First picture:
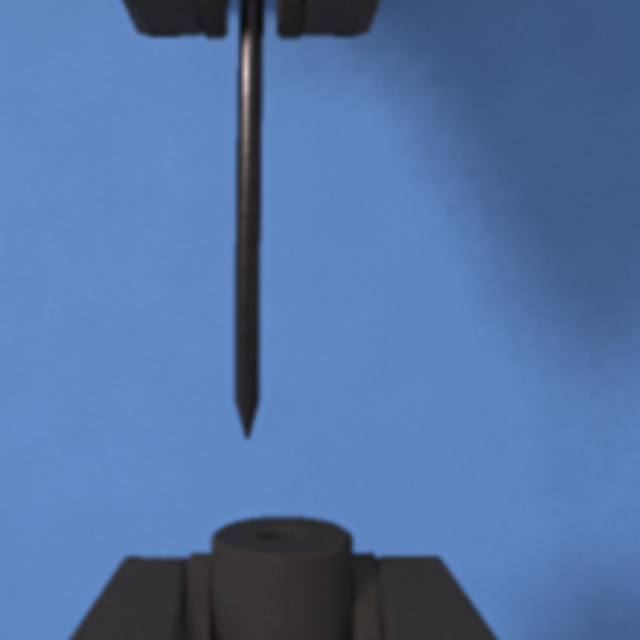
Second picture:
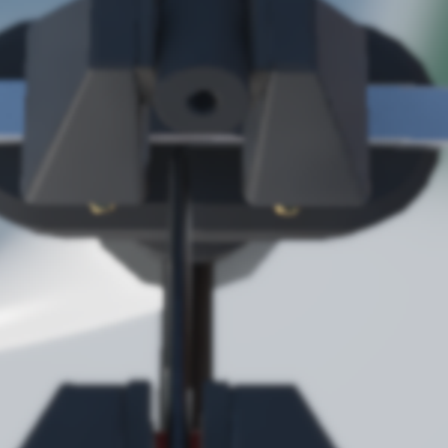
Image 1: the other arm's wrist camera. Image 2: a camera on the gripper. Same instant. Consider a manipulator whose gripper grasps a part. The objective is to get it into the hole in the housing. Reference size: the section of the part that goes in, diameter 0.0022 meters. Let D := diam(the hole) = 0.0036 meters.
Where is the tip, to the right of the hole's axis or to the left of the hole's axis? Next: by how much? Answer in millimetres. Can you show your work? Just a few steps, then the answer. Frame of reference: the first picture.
Tip at (247,439), hole at (281,533)
Gap along the axis ≈ 8.1 mm
Pushed straight in, it lands at (248,532)
Its miss has a component of 33.5 px to the left
Scale that way ≈ 11.59 px/mm
Offset = 33.5 / 11.59 = 2.9 mm
Answer: Left, 2.9 mm
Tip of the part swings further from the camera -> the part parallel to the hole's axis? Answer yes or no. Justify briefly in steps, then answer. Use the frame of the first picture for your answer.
If it were straight, the part would be seen about 80° from end-on
It's seen about 84° from end-on
Its back end leans 84 - 80 = 4° further from the camera, so its tip points nearer to the camera
Answer: Yes
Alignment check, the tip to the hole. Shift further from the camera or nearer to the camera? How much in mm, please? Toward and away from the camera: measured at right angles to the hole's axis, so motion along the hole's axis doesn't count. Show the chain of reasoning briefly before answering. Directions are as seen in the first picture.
The first picture: tip at (247,439), hole at (281,533)
The second picture: tip at (179,145), hole at (203,102)
Let g be the gap along the axis, d the offset away from the first picture's camera, and s the offset to the right in the first picture
s ≈ -2.9 mm
In the first picture it looks 7.9 mm out along the axis: 0.96 g + 0.28 d + 0.01 s = 7.9
In the second picture it looks 4.9 mm out along the axis: 0.66 g - 0.75 d + 0.01 s = 4.9
Solving: g = 8.1 mm, d = 0.6 mm
Answer: Nearer, 0.6 mm
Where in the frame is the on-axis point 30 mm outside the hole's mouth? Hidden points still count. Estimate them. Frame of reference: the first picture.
(282,178)
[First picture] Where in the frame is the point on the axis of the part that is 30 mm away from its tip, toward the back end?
(250,90)
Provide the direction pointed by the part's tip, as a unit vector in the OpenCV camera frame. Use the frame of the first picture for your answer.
[-0.01, 1.00, 0.07]
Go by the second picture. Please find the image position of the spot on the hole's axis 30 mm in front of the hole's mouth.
(206,296)
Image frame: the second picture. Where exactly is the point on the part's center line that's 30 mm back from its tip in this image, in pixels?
(178,347)
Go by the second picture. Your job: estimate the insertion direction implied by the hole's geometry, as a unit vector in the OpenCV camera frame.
[-0.02, -0.74, 0.67]
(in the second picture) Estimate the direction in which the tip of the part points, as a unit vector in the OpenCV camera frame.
[-0.02, -0.69, 0.72]
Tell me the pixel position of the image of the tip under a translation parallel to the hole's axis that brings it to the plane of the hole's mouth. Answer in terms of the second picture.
(179,99)
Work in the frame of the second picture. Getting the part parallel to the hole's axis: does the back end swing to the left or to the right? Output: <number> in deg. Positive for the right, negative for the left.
0
